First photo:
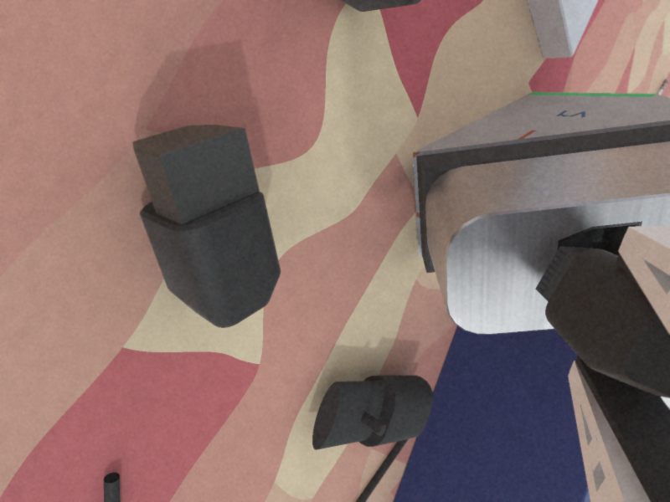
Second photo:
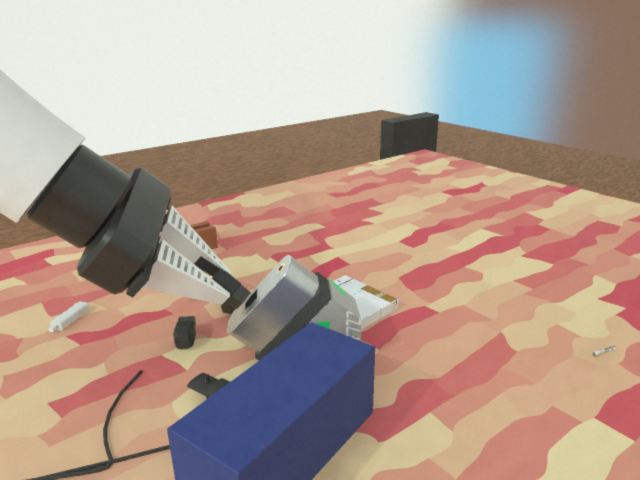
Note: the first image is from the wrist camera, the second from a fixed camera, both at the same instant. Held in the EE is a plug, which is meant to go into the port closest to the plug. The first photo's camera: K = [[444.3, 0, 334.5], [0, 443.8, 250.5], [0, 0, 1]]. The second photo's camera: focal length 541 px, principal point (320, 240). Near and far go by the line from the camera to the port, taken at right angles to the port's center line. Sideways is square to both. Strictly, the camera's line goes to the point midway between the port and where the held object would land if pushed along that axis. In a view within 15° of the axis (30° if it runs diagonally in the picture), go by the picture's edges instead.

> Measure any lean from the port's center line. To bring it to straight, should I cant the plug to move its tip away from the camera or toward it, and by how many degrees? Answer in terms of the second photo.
Tip away from the camera, 13°

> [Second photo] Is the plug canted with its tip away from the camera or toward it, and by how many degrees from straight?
Tip toward the camera, 13°

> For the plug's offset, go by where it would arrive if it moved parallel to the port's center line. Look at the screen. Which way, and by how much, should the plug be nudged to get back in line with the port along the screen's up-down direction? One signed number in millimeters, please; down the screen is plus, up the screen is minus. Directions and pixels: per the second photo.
-5.6 mm

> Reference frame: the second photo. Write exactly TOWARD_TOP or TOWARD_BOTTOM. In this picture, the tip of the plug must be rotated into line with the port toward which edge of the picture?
TOWARD_TOP
